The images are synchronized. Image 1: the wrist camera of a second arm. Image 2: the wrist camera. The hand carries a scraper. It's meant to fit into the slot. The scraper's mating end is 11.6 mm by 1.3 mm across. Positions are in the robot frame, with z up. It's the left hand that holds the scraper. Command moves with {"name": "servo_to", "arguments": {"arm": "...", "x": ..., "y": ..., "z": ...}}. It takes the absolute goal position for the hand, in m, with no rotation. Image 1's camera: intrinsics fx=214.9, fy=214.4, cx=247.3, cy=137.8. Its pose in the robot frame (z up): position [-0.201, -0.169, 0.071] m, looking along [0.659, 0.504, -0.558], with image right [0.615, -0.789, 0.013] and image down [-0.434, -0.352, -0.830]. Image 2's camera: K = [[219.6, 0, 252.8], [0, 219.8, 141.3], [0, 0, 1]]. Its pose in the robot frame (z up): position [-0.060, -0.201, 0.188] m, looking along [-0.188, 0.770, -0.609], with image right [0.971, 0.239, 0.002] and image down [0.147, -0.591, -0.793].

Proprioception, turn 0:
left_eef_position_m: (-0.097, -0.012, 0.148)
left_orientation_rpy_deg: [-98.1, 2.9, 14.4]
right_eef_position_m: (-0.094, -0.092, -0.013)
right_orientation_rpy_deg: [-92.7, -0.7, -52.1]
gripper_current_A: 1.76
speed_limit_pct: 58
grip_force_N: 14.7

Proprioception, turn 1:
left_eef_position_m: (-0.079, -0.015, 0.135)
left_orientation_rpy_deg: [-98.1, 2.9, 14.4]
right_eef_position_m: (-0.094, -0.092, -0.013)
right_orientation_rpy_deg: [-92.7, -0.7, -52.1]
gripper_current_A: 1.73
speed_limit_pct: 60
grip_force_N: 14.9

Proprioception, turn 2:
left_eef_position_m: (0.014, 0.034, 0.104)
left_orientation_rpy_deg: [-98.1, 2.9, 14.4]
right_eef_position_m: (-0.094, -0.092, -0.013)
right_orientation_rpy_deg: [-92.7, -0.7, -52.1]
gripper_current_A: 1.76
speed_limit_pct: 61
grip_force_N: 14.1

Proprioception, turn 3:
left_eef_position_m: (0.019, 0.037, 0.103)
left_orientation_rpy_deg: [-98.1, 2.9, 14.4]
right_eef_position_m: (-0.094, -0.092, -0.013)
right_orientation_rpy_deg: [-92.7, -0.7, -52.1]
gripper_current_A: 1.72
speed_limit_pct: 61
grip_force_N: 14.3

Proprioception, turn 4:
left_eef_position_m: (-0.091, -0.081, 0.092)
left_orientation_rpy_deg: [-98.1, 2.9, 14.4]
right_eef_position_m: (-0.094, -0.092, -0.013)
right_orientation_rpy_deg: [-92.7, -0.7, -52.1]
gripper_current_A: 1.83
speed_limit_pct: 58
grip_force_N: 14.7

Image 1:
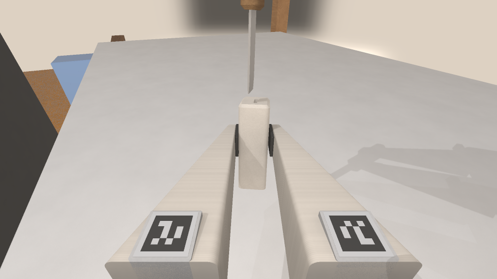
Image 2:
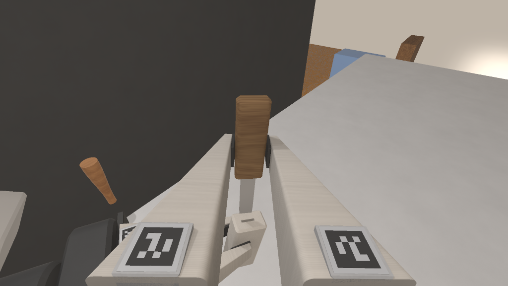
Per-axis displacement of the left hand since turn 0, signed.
(0.006, -0.069, -0.056)

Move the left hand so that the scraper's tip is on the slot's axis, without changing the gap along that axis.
{"name": "servo_to", "arguments": {"arm": "left", "x": -0.087, "y": -0.083, "z": 0.092}}

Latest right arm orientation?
[-92.7, -0.7, -52.1]
